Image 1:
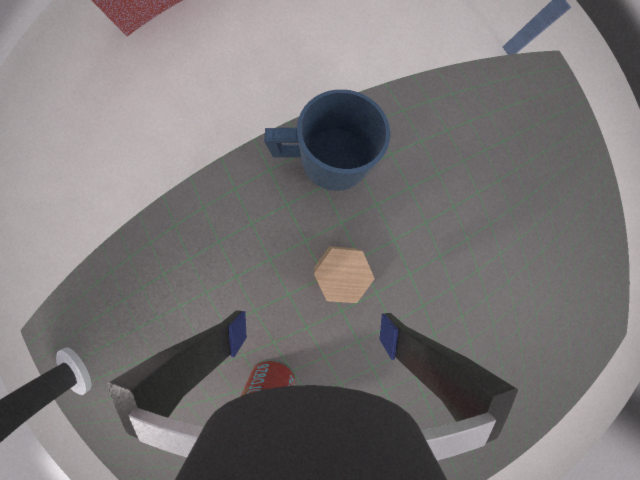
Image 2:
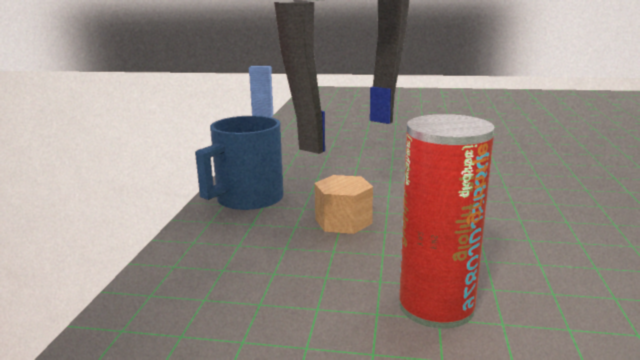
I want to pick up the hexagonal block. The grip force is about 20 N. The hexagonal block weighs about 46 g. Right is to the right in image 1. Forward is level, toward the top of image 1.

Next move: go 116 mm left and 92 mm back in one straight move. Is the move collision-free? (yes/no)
no
